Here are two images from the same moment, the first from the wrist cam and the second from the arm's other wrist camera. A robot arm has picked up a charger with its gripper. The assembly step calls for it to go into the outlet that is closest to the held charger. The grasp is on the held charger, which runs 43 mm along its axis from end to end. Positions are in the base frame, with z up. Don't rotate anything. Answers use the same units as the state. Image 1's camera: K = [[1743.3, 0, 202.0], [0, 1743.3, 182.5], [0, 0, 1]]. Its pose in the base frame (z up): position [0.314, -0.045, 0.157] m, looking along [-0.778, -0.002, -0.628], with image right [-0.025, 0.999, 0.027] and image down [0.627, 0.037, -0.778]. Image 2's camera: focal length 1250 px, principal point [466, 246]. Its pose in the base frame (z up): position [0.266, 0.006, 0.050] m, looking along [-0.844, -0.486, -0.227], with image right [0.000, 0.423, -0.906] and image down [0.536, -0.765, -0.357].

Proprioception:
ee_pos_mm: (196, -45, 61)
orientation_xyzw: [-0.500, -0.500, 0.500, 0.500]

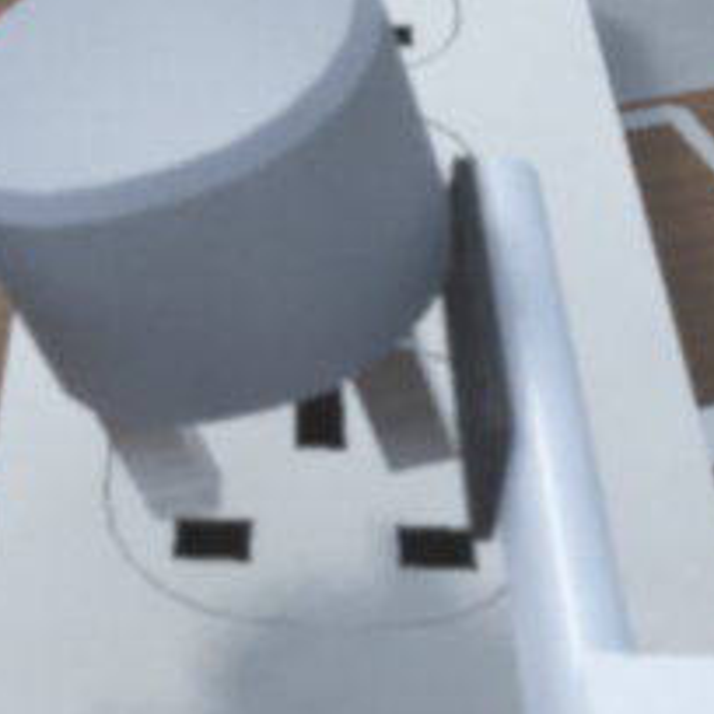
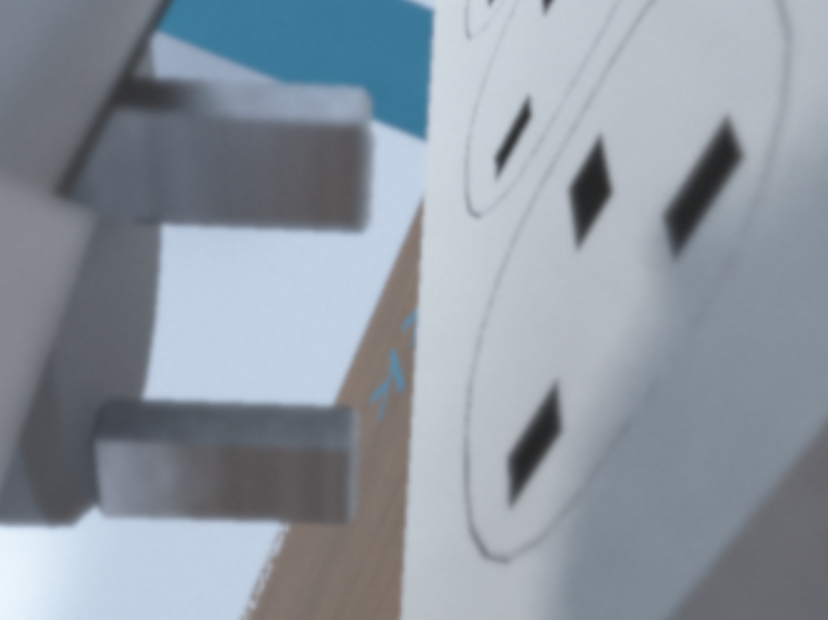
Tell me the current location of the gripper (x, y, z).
(196, -45, 61)
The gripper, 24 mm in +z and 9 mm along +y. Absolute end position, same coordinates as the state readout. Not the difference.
(196, -36, 85)
